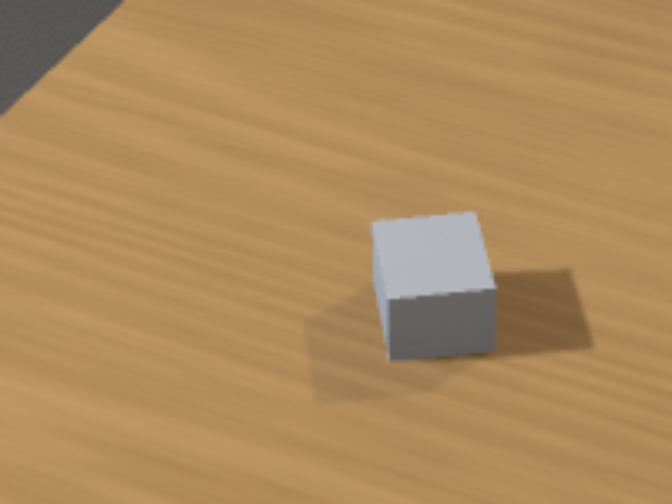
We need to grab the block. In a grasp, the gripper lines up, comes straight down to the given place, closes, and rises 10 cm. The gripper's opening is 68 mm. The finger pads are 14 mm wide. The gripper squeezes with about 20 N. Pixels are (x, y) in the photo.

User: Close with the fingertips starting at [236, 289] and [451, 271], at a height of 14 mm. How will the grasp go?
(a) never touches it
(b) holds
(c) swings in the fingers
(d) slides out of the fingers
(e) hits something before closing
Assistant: e
